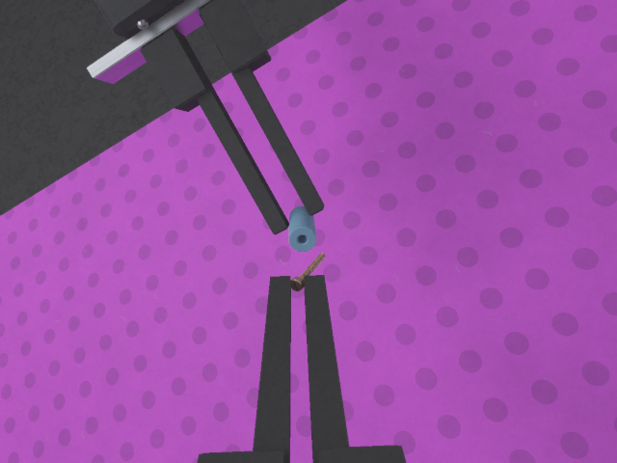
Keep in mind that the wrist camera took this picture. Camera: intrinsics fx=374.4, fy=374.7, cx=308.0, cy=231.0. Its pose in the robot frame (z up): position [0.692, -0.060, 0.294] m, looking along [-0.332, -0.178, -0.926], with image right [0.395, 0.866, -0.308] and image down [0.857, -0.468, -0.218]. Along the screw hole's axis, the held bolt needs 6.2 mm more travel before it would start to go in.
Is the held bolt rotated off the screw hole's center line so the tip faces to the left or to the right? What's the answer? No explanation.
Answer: Right
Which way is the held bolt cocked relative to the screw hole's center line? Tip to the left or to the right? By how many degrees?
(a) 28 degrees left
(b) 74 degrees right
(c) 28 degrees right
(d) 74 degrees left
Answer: c
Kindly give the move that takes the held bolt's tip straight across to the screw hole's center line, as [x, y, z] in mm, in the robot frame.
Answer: [-6.7, -5.5, 6.0]
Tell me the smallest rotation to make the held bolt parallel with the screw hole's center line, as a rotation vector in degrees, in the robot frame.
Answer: [-19, 12, 17]
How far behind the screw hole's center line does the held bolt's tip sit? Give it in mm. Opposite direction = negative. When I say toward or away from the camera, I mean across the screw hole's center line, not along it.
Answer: 5.9
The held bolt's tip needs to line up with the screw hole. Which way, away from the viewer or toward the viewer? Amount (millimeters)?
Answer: Toward, 5.9 mm
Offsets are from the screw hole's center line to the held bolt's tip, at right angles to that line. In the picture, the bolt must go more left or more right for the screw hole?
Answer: More left
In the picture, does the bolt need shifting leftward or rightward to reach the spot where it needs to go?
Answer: It needs shifting leftward.
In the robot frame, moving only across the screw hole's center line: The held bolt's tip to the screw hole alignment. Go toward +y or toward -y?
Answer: -y
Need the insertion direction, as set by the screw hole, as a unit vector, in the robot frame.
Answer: [-0.67, 0.00, -0.75]
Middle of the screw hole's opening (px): (302, 239)
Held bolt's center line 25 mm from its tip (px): (298, 283)
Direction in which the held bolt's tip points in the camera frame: [0.43, -0.40, 0.81]
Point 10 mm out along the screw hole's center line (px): (302, 249)
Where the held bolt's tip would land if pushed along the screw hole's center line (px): (322, 249)
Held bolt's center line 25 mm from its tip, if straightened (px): (327, 284)
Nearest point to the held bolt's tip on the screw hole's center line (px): (302, 245)
